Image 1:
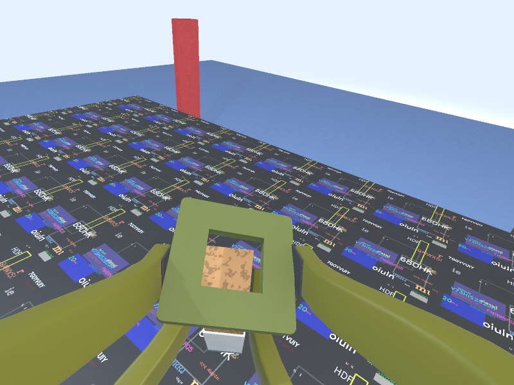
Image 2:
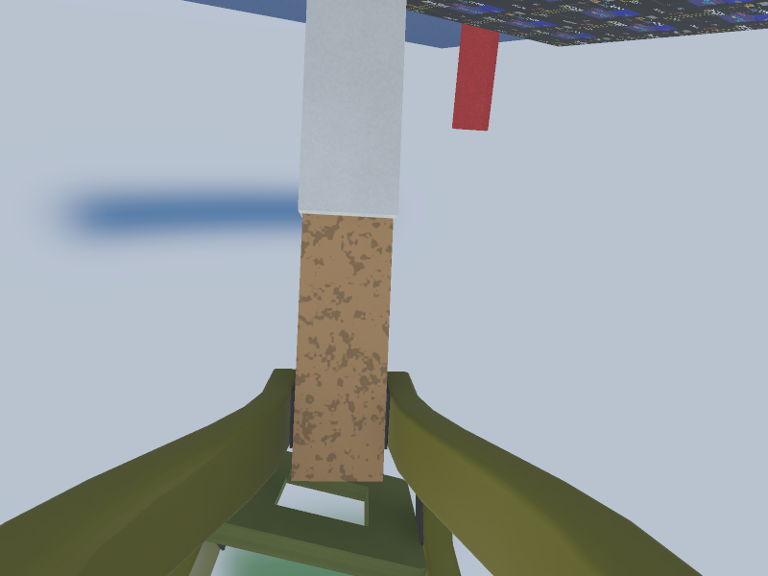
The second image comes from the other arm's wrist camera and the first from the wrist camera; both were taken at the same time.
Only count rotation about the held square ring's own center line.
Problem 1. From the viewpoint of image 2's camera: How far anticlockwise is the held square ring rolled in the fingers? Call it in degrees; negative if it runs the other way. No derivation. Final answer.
3.4
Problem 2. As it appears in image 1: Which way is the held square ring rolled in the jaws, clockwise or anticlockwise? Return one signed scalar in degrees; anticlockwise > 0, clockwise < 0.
-3.4
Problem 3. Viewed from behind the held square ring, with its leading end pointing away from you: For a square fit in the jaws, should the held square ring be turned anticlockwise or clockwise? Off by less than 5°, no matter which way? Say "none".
none
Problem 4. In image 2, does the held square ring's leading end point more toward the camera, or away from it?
Toward
